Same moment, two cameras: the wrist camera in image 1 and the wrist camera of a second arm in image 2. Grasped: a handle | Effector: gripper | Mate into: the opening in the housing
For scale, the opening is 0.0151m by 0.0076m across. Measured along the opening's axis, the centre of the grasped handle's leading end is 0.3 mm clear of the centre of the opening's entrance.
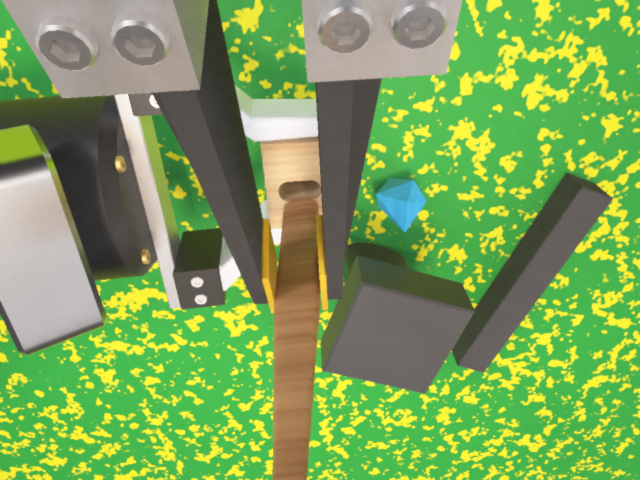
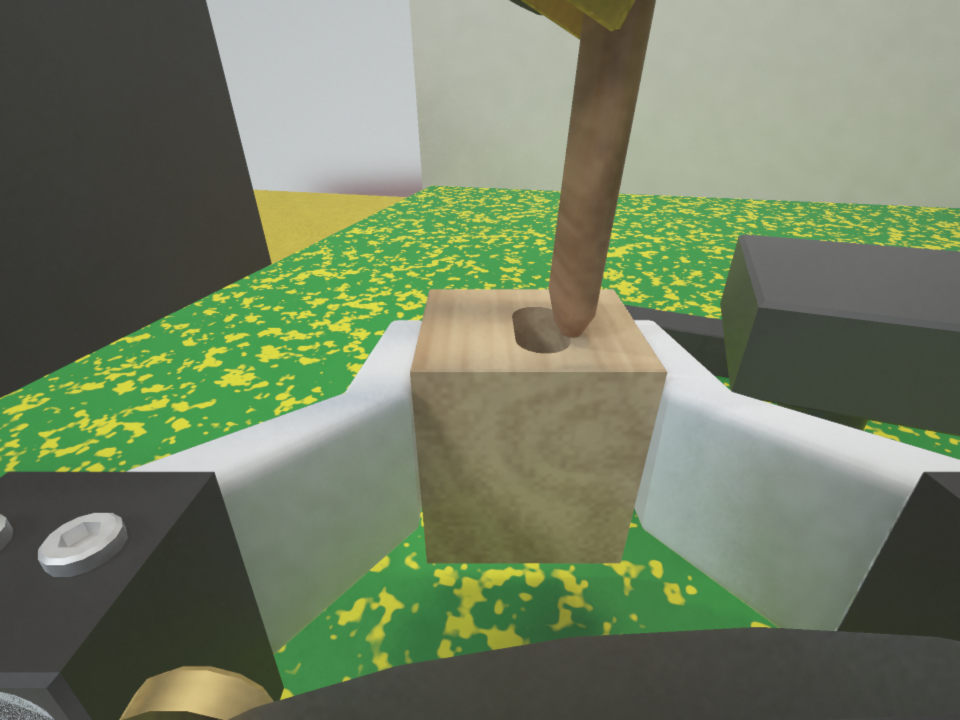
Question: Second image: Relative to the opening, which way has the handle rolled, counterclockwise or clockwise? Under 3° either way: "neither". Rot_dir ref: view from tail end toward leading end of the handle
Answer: Counterclockwise

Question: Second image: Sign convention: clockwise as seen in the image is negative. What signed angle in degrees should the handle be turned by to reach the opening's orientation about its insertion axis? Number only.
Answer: -5

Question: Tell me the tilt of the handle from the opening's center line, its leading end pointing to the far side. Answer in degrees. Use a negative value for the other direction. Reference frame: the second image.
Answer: 1

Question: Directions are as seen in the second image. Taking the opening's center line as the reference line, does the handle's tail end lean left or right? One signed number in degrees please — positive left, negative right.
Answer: -2

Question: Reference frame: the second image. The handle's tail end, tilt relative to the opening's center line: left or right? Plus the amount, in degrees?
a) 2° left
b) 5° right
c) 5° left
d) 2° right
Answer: d

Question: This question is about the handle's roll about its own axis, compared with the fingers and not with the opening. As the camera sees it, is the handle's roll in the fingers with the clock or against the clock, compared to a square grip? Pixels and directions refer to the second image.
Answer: against the clock

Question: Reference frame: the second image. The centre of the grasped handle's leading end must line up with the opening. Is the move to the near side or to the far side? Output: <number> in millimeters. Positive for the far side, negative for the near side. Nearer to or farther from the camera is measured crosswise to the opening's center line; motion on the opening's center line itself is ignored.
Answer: -0.9

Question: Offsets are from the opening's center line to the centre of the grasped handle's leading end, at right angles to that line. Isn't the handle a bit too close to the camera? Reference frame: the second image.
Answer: No

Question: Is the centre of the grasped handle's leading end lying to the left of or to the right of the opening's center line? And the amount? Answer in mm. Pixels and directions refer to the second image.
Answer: Right, 3.9 mm

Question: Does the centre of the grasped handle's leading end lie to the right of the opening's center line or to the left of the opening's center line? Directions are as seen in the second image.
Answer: Right
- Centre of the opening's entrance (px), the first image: (300, 190)
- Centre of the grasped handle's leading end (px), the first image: (301, 201)
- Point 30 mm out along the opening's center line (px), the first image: (299, 235)
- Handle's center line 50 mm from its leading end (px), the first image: (297, 292)
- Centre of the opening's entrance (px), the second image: (539, 327)
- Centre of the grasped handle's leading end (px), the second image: (566, 325)
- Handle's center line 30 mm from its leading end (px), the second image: (604, 85)
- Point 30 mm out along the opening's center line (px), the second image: (557, 88)
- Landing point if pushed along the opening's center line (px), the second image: (566, 327)
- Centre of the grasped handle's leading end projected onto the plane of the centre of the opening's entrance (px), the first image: (301, 201)
